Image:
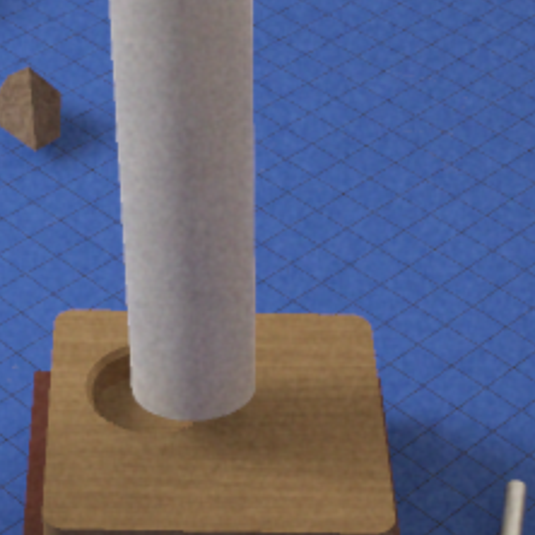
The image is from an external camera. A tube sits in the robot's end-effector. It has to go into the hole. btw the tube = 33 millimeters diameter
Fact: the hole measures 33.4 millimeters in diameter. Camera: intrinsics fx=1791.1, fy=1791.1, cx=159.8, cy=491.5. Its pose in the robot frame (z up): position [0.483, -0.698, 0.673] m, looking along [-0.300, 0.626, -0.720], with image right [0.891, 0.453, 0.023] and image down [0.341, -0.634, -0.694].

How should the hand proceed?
Tilt the tube's upper end 4 degrees right and 9 degrees closer to the camera, pivoting on its leading end. Shift the tube 11.3 mm left and 12.3 mm farther from the camera. Then slide it straight in.
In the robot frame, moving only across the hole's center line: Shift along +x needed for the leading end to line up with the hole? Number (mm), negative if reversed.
-15.4
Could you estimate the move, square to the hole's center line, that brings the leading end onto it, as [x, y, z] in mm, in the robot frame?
[-15.4, 6.3, 0.0]
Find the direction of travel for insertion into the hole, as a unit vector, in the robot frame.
[0.00, 0.00, -1.00]
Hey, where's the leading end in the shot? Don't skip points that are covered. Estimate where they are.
(193, 385)
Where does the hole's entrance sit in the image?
(152, 387)
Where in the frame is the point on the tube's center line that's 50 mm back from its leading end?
(188, 218)
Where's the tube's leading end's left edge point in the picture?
(132, 386)
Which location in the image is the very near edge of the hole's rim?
(150, 428)
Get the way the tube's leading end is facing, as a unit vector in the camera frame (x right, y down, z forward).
[0.04, 0.80, 0.60]
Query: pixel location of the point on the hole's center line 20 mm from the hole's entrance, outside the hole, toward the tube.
(153, 332)
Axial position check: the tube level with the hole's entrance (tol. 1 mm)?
no
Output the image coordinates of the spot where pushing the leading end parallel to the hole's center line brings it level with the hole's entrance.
(192, 419)
